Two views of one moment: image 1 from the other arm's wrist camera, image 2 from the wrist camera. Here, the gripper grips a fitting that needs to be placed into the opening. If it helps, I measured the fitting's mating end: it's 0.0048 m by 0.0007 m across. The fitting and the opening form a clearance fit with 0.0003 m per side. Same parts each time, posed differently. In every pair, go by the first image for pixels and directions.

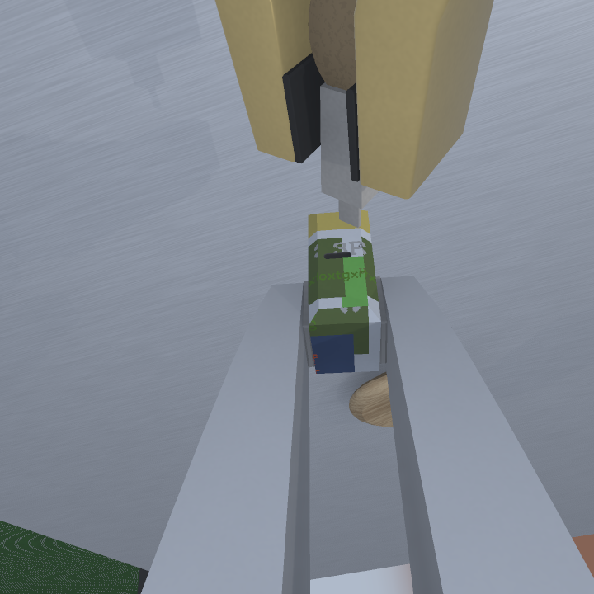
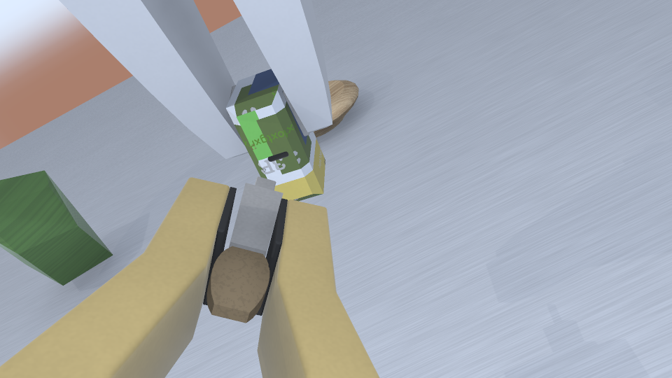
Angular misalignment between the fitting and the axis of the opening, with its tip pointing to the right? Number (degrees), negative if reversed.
-1

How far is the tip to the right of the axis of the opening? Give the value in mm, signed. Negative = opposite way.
2.8

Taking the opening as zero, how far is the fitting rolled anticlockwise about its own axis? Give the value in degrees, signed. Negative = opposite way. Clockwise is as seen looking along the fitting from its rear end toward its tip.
-37

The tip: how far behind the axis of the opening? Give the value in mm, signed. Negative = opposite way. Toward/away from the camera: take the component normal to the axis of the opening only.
1.4

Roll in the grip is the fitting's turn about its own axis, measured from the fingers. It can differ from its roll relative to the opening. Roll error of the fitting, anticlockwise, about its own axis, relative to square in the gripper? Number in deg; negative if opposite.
-2
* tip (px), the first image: (349, 222)
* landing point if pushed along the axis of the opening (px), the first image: (350, 249)
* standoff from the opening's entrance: 7.8 mm

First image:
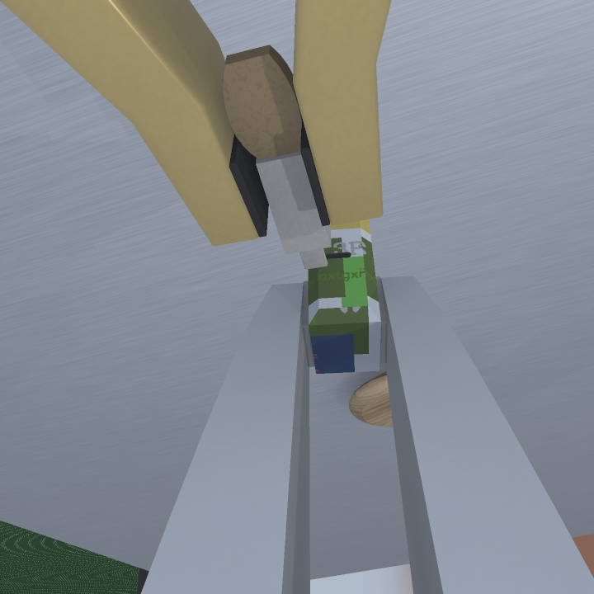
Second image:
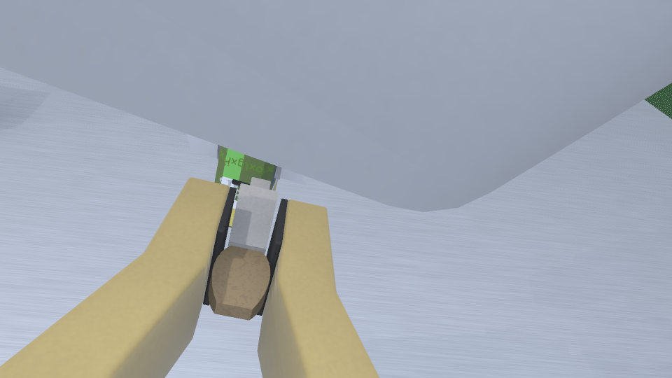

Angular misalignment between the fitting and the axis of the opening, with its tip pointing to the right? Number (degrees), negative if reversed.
8

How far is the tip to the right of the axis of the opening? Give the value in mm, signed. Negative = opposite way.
-4.5

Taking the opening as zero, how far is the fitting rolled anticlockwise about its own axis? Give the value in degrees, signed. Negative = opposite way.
0

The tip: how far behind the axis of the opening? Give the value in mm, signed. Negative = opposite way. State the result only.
-3.0

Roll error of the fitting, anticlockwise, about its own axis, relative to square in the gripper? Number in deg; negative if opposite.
0
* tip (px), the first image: (316, 266)
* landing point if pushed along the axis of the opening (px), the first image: (316, 268)
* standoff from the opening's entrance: 0.5 mm

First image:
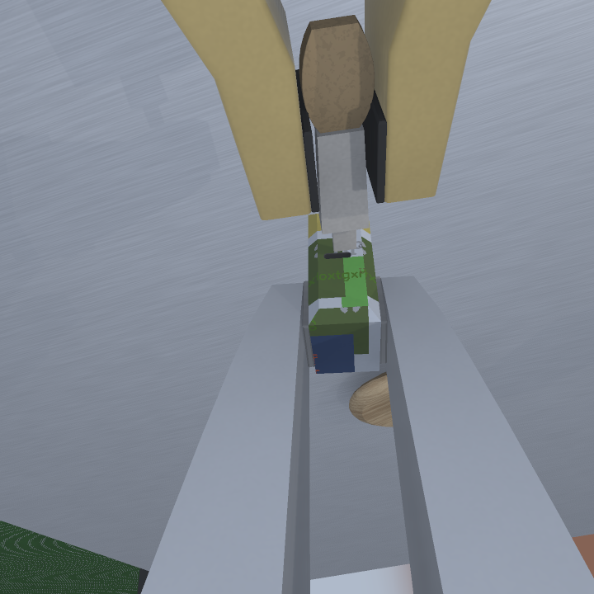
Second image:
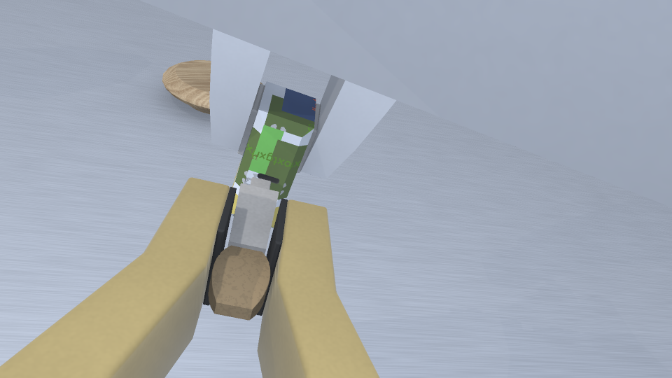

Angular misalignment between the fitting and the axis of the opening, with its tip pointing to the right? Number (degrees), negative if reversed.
0

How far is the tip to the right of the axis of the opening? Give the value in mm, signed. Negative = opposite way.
1.6

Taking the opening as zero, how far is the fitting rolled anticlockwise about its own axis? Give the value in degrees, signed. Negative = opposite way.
6

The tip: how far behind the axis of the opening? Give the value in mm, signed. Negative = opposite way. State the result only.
0.0

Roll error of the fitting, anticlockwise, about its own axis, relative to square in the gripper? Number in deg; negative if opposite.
0
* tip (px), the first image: (344, 249)
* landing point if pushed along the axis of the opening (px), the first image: (345, 255)
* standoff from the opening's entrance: 1.8 mm
